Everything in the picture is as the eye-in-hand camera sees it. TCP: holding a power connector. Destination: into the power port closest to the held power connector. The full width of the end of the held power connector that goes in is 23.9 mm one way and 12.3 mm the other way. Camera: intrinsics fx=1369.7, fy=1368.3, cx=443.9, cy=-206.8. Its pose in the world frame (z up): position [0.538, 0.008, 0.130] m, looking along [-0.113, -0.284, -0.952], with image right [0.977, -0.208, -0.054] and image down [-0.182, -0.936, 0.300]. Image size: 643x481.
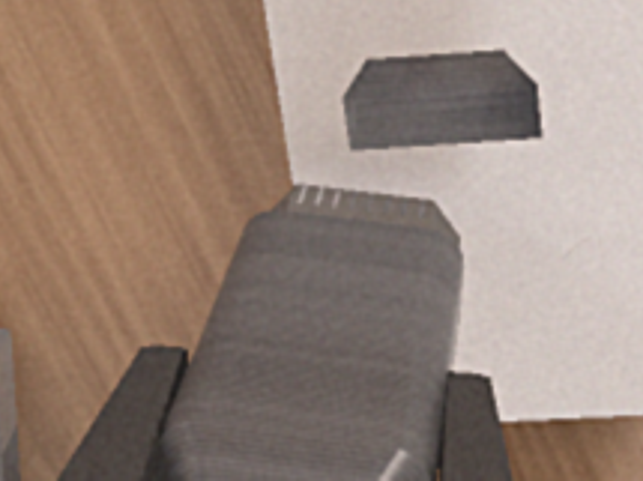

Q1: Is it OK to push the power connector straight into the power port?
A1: Not yet. Swing the power connector's back end 3° right and 2° toward the camera, pivoting on its leading end. Roll it 10° counterclockwise, as seen from its back end. Move the power connector 6.9 mm right and 15.5 mm toward the camera. Then slide it straight in.

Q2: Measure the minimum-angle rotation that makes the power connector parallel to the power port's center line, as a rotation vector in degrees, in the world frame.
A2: [-1, 4, 0]

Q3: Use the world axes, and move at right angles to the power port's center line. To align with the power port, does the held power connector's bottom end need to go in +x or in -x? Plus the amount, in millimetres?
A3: +x, 11.8 mm

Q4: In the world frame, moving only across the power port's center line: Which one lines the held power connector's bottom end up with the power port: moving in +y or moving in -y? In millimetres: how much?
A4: +y, 12.2 mm

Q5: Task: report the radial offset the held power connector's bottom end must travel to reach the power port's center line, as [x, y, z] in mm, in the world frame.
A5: [11.8, 12.2, 0.0]

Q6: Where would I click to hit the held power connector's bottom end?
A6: (363, 232)

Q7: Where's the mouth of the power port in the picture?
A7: (440, 100)

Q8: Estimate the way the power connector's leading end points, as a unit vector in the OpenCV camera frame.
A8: [0.11, -0.33, 0.94]

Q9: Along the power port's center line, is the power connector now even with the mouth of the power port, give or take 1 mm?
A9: no

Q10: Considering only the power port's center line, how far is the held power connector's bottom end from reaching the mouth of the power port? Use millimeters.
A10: 7.2 mm

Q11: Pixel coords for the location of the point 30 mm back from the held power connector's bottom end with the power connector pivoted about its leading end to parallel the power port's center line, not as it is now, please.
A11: (330, 412)

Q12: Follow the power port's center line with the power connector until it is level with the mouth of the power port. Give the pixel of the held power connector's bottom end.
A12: (369, 198)
